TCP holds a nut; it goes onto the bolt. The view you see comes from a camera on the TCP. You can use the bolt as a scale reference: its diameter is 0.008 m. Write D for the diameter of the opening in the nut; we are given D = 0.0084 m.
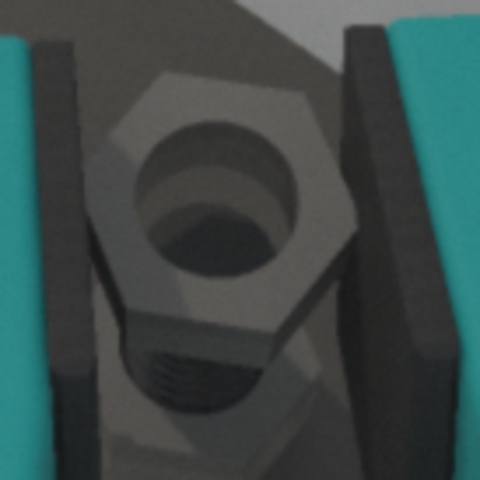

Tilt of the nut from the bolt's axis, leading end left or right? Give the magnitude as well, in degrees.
1° right

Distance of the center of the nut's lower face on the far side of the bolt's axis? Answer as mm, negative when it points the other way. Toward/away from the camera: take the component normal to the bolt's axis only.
0.0

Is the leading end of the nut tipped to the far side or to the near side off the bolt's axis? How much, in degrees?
10° to the far side

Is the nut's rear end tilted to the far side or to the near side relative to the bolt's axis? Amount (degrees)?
10° to the near side

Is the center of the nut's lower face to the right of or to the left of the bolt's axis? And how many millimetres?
0.1 mm left
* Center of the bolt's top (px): x=208, y=263
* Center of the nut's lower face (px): x=211, y=241
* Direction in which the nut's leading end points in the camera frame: [0.04, 0.50, 0.87]
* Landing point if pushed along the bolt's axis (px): x=207, y=263
